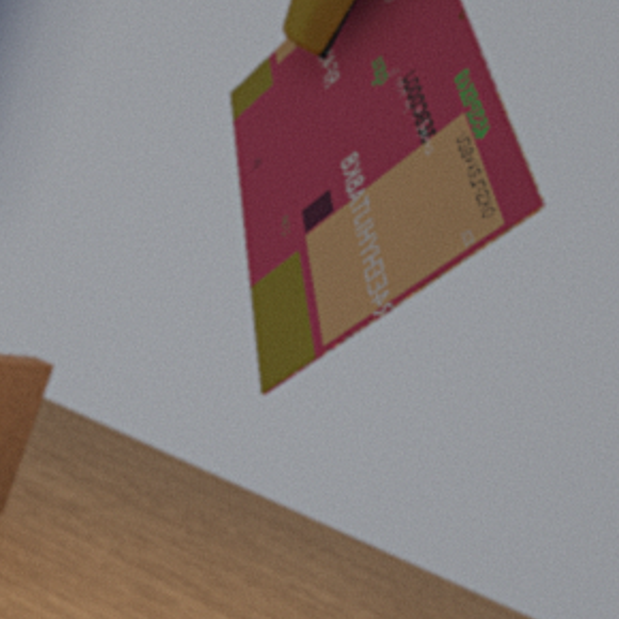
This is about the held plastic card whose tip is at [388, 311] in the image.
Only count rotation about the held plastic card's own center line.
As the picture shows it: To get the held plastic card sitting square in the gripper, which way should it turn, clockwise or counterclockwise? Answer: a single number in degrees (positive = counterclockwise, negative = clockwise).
13
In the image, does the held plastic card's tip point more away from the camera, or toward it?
toward
